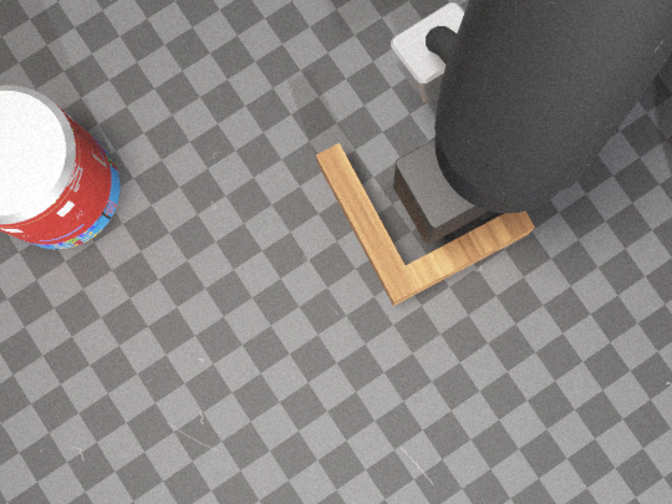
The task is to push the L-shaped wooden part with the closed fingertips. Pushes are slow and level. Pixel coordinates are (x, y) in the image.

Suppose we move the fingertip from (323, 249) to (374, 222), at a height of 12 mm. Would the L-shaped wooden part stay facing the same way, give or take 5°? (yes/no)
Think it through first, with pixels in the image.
In the image, it goes mostly right.
The center of mass is at (411, 236).
The push's line passes above the center of mass.
Pushing right, above the center of mass, turns it clockwise.
Answer: no
